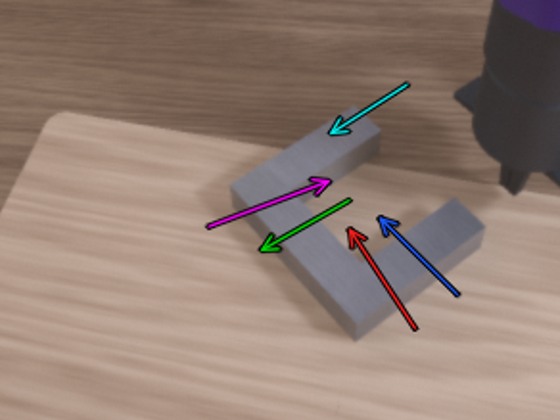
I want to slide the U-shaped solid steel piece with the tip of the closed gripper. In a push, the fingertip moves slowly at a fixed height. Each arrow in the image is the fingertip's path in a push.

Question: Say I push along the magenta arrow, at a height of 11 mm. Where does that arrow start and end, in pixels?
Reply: From (208, 226) to (328, 181)

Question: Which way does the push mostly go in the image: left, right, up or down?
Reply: right

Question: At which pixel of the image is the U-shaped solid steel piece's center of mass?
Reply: (343, 224)

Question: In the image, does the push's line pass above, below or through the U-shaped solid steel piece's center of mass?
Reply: Above it

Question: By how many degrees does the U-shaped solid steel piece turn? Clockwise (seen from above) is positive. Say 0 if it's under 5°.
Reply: 28
